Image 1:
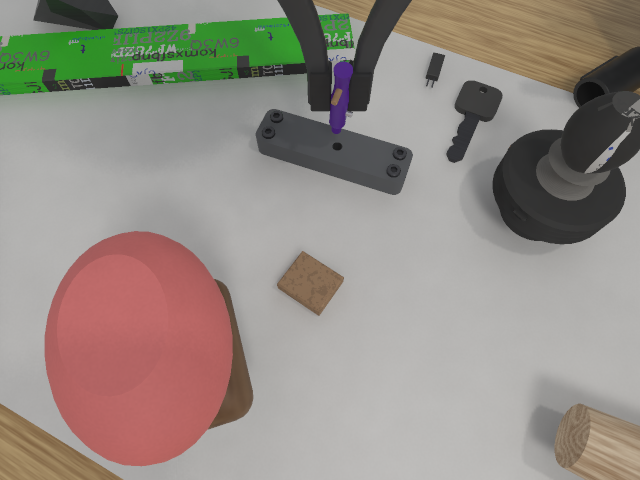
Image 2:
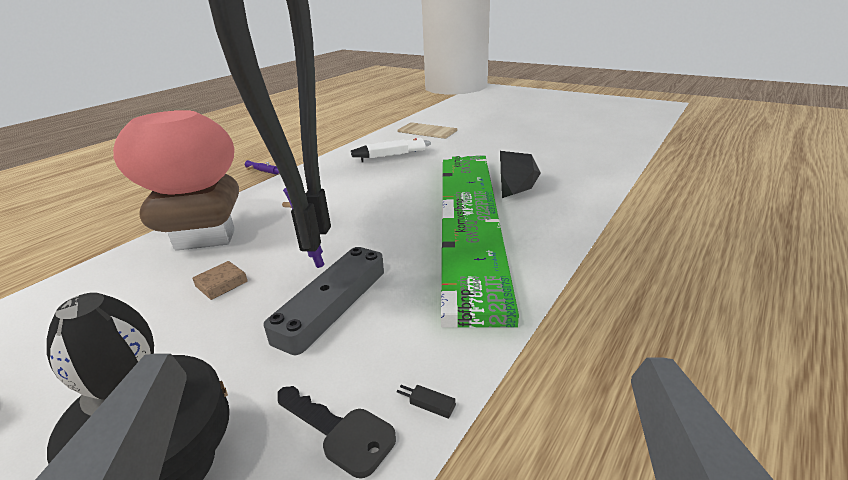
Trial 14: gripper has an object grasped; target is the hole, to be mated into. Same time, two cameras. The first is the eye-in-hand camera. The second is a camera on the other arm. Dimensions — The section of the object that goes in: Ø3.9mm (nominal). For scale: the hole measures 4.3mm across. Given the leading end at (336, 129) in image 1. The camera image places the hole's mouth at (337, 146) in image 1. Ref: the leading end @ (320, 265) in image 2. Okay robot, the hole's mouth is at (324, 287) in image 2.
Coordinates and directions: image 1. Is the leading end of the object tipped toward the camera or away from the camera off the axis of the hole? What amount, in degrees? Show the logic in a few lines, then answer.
Leading end at (336, 129)
30 mm back along its center line: (341, 83)
If it were straight, that would be at (339, 73)
The difference has a component of 10.0 px toward the camera
At about 2.25 px/mm, that's 10.0 / 2.25 = 4.4 mm
Its back end leans asin(4.4 / 30) = 8° that way, so its leading end points away from the camera
=> Away, 8°

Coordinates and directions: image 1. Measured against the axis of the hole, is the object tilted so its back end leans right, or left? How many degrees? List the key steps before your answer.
Leading end at (336, 129)
30 mm back along its center line: (341, 83)
If it were straight, that would be at (339, 73)
The difference has a component of 3.0 px right
At about 2.97 px/mm, that's 3.0 / 2.97 = 1.0 mm
Its back end leans asin(1.0 / 30) = 2° that way, so its leading end points left
=> Right, 2°

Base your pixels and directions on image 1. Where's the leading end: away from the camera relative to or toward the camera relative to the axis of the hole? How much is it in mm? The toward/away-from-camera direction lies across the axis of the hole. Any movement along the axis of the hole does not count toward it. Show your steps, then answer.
Image 1: leading end at (336, 129), hole at (337, 146)
Image 2: leading end at (320, 265), hole at (324, 287)
Let g be the gap along the axis, d the offset away from image 1's camera, and s the offset to the right in image 1
s ≈ -0.8 mm
In image 1 it looks 6.4 mm out along the axis: 0.6 g + 0.8 d = 6.4
In image 2 it looks 9.9 mm out along the axis: 0.81 g - 0.27 d - 0.51 s = 9.9
Solving: g = 11.5 mm, d = -0.6 mm
=> Toward, 0.6 mm
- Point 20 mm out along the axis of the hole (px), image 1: (339, 114)
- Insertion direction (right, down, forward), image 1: [0.00, 0.42, 0.91]
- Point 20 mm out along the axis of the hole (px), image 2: (317, 249)
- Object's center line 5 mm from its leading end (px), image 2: (316, 255)
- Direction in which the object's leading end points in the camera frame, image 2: [0.20, 0.83, 0.52]
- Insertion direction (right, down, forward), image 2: [0.05, 0.85, 0.52]
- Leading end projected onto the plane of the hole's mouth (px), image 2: (324, 286)
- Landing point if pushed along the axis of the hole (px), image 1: (335, 147)
